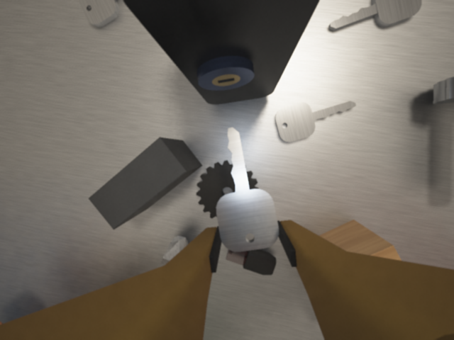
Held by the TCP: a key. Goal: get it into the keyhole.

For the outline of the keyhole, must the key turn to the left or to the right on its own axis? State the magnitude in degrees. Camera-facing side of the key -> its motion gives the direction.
Hard to tell from this view: somewhere between 24° left and 9° right. A closer look or another angle would help.
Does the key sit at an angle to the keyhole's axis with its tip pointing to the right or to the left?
left
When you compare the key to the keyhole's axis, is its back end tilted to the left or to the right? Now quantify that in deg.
3° right
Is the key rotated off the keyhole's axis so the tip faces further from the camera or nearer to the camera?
further
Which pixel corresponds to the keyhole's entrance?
x=226, y=80
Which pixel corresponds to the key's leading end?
x=230, y=128
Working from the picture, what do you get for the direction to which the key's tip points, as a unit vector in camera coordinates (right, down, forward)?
[-0.17, -0.98, 0.08]
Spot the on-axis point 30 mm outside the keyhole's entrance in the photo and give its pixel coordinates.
x=234, y=146
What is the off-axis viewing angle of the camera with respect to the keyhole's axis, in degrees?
70
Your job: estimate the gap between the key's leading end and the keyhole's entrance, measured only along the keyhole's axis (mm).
21
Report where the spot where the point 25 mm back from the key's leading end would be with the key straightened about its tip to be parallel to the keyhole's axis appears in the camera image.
x=236, y=181
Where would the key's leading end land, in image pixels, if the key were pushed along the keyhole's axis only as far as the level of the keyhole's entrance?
x=224, y=81
